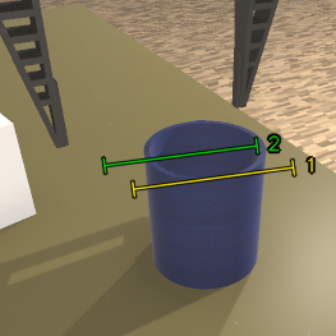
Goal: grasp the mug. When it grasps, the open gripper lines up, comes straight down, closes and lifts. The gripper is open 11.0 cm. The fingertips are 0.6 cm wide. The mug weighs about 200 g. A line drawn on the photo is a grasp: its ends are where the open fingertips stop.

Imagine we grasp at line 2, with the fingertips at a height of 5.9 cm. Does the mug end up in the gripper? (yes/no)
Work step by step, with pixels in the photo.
Open fingertips: [104, 165] and [256, 145]
Way in: clear.
The fingers overlap it by 2.5 cm from their tips.
Width at the pads: 2.0 cm
Once gripped, the pads press on it head-on.
Weight: about 200 g
Center of mass: [204, 205], 3.1 cm horizontally from the middle of where it's gripped
The pads can hold that.
Answer: yes
